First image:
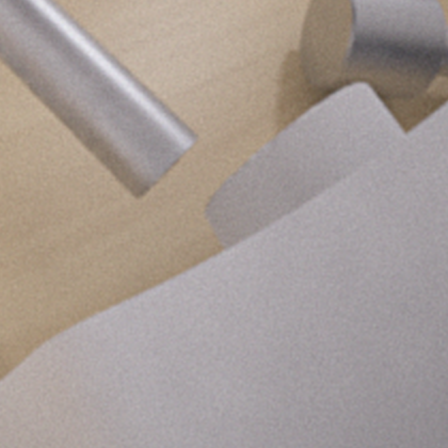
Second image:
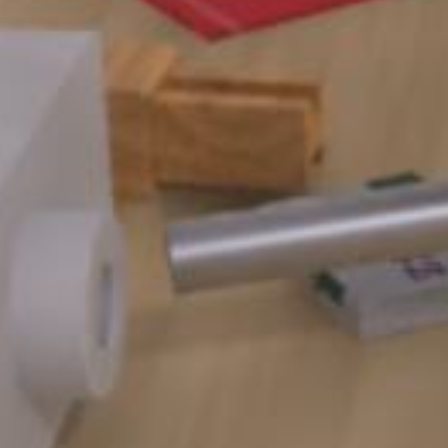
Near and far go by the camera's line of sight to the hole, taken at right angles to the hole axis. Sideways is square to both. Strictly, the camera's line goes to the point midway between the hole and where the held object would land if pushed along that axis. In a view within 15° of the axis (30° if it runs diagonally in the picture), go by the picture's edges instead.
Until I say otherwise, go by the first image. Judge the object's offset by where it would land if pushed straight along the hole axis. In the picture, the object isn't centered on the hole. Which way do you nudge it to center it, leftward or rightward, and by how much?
Rightward, 11 mm

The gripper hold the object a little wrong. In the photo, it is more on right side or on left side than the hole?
Left side

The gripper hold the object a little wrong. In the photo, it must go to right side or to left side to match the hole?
Right side

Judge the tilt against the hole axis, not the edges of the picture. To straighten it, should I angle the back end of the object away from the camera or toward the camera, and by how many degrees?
Away from the camera, 15 degrees

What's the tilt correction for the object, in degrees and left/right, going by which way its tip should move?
12° left

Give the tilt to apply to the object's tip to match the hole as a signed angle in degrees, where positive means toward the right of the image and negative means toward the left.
-12°

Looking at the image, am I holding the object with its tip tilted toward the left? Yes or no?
No
